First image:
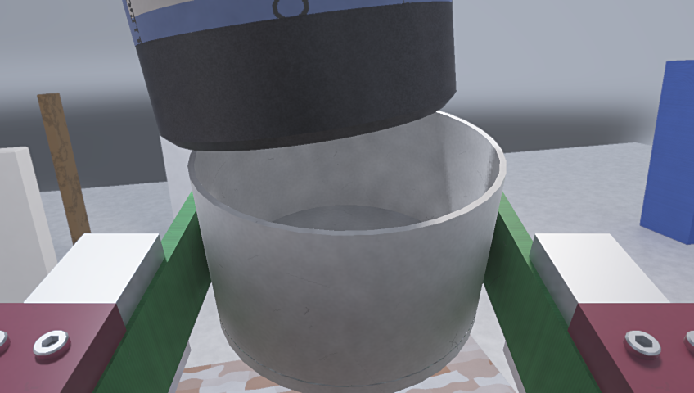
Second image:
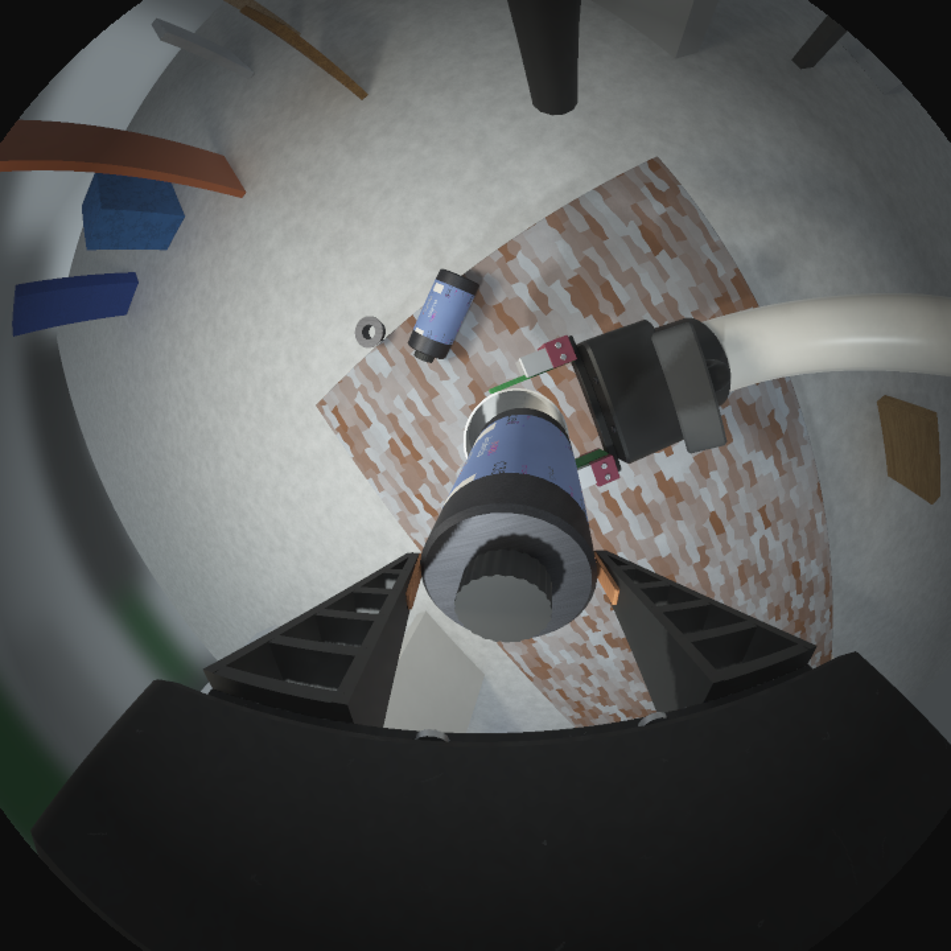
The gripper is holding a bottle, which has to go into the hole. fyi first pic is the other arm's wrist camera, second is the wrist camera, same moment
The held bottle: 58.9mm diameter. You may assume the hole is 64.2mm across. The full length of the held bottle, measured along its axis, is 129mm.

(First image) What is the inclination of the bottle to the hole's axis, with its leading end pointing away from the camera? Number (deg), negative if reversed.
-11

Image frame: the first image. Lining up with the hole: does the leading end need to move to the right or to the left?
Right

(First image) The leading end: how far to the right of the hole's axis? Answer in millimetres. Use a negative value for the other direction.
-7.5

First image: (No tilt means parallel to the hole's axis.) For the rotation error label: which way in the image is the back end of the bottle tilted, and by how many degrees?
Left, 7°

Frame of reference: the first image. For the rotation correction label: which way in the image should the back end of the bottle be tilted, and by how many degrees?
Right, 7°

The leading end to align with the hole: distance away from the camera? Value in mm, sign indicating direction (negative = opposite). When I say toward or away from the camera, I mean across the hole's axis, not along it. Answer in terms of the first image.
0.5

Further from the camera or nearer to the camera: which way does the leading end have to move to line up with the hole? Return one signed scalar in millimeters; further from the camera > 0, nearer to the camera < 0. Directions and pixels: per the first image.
0.5
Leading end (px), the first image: [311, 116]
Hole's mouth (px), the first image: [347, 146]
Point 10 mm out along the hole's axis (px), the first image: [347, 101]
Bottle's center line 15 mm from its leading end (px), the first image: [299, 40]
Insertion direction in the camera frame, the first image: [0.00, 0.86, 0.51]
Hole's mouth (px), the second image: [516, 442]
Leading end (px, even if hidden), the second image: [523, 454]
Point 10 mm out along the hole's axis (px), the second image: [518, 444]
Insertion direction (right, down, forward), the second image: [0.04, -0.23, 0.97]
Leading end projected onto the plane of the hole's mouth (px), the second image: [522, 452]
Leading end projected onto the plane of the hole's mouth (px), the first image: [312, 147]

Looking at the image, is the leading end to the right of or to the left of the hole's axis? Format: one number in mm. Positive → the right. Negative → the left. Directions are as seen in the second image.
3.7

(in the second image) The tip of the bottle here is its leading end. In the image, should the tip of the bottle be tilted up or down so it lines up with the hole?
down

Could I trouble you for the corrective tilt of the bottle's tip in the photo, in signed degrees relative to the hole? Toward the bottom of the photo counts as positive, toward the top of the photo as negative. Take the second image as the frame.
+11°
